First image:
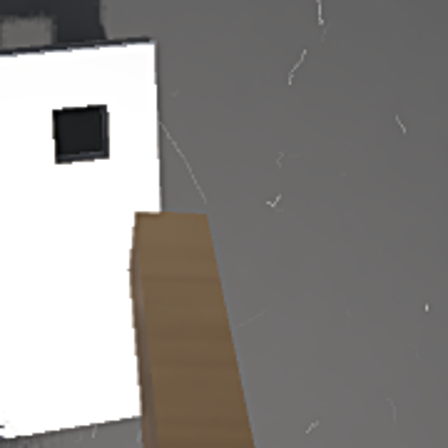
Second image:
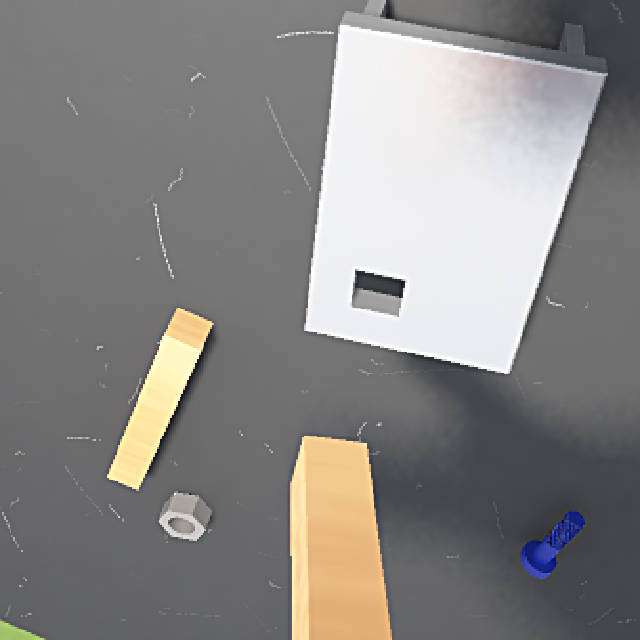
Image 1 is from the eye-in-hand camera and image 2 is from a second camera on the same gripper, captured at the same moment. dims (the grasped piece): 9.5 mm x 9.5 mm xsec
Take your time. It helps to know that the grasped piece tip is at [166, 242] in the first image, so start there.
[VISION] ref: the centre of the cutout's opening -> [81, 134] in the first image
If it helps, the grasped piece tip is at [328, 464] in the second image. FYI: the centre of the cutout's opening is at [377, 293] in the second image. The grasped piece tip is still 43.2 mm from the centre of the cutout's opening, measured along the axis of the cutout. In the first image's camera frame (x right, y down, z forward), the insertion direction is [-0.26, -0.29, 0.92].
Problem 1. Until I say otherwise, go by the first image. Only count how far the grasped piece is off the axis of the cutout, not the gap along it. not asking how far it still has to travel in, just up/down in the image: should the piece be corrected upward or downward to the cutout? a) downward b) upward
b
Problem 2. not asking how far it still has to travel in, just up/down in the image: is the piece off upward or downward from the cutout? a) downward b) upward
a
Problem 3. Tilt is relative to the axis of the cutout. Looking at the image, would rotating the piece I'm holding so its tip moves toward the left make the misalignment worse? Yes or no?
No
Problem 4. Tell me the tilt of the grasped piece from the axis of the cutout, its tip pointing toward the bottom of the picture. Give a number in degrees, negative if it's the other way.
-14
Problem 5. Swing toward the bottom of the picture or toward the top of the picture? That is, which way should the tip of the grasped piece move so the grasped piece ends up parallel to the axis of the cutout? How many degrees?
Down, 14°
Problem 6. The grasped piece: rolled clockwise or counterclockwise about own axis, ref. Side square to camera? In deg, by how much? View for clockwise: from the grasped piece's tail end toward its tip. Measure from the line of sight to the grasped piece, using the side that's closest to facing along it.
Clockwise, 13°
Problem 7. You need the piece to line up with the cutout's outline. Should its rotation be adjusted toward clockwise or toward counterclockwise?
It should be adjusted toward counterclockwise.
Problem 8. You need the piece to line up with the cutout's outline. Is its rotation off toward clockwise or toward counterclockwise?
It's off toward clockwise.
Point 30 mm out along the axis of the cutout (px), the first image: [129, 185]
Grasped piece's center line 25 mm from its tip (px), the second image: [337, 604]
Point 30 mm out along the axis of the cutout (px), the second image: [349, 415]
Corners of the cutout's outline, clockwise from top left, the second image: [355, 269], [406, 280], [398, 316], [350, 306]
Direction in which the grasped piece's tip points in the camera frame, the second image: [-0.07, -0.40, 0.92]
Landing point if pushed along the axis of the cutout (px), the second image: [373, 276]
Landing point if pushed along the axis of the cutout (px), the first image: [90, 157]
